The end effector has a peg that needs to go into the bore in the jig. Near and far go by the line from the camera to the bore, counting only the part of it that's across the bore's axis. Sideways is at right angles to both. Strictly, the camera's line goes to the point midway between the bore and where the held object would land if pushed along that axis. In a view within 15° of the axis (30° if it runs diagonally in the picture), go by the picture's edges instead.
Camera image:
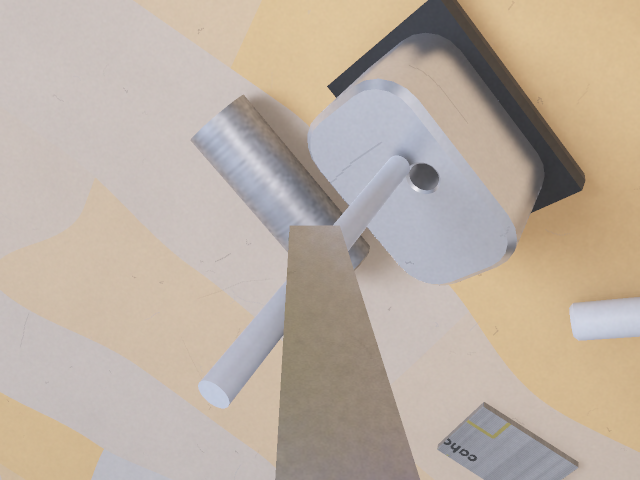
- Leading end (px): (398, 166)
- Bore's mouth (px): (423, 178)
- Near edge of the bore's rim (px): (430, 168)
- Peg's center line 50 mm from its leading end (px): (259, 338)
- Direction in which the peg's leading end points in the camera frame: [0.47, -0.54, 0.70]
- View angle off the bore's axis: 37 degrees
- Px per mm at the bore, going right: 5.3
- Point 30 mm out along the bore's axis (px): (356, 273)
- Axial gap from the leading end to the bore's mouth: 1.3 mm
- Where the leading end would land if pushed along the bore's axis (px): (401, 162)
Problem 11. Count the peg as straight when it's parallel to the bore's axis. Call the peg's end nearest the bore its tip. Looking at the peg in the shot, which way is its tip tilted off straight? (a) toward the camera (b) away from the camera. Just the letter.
b
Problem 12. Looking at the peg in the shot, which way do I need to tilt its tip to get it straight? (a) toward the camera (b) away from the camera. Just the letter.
a
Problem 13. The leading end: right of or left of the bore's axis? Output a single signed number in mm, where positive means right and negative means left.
-5.1
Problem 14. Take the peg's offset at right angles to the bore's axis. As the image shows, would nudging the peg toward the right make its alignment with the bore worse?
No
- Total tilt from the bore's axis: 2 degrees
